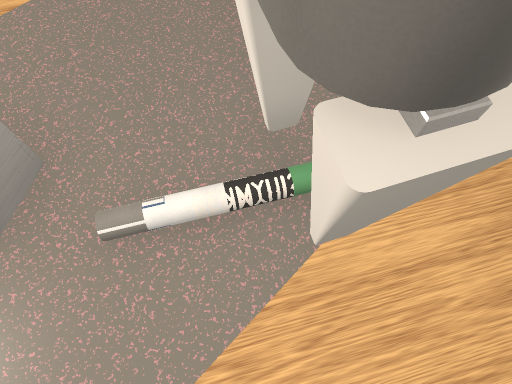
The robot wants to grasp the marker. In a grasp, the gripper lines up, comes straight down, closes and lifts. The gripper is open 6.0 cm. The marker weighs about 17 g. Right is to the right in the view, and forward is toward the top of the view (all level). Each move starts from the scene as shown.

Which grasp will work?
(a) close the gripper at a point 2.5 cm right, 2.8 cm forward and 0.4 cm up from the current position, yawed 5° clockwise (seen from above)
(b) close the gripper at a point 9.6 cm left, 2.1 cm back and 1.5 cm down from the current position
(b)

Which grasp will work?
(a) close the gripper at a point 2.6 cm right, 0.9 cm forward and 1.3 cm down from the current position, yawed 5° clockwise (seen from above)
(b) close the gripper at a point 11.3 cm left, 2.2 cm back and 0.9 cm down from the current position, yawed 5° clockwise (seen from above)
(a)

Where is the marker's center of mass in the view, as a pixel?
(236, 194)

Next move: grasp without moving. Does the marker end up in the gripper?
No.

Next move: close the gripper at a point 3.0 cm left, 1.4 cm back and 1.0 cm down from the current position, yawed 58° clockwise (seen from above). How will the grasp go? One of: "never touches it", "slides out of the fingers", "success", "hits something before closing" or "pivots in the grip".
hits something before closing

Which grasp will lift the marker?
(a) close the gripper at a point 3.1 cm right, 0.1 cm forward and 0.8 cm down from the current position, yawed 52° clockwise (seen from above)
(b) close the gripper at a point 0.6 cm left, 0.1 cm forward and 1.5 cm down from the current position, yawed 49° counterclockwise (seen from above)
(b)

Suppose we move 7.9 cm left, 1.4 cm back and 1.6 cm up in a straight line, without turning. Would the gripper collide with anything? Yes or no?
No

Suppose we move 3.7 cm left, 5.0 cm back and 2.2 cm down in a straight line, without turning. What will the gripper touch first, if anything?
The marker

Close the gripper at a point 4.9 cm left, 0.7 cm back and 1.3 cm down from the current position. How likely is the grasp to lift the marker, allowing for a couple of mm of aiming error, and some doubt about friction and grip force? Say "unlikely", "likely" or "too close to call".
likely
